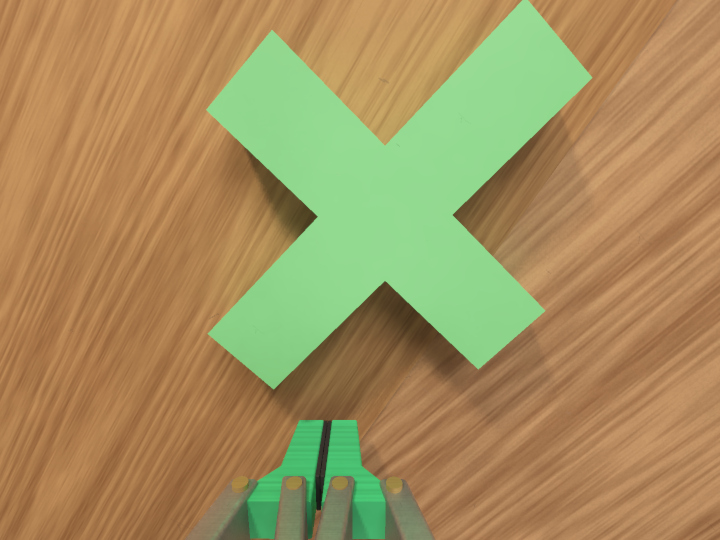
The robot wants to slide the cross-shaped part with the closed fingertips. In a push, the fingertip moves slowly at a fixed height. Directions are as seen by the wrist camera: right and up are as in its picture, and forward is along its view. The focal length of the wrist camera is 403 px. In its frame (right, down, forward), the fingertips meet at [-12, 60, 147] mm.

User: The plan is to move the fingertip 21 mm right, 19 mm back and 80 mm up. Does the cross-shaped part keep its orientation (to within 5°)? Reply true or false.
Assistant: true

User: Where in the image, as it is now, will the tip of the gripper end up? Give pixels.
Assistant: [388, 208]

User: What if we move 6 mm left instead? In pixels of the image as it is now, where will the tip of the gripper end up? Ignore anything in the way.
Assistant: [313, 435]

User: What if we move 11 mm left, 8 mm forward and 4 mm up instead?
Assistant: [301, 415]
